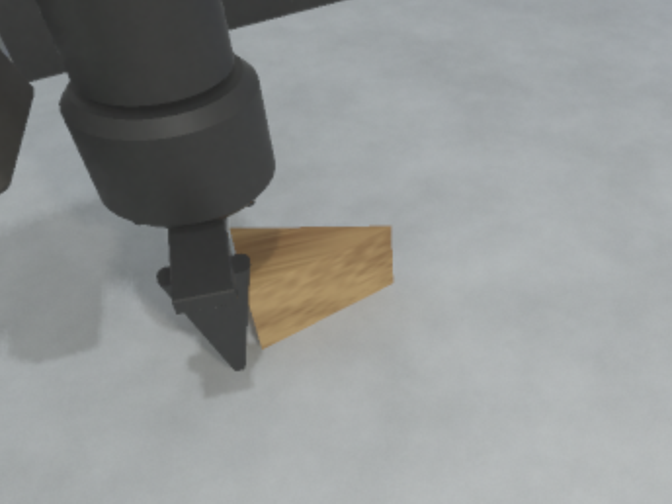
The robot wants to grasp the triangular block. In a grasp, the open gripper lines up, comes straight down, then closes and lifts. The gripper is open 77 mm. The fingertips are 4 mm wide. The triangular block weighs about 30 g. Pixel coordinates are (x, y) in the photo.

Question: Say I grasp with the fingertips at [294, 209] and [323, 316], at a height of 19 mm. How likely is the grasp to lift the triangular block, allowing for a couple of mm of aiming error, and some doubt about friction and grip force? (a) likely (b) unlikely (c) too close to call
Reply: a
